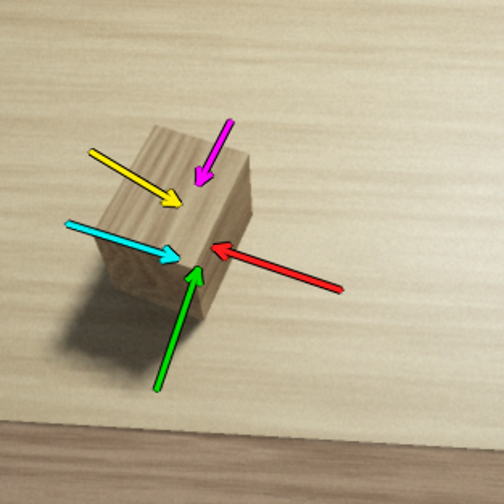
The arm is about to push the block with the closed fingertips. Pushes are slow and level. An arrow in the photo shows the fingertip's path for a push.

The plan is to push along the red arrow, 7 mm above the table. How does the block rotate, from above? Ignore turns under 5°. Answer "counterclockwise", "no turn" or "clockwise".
no turn
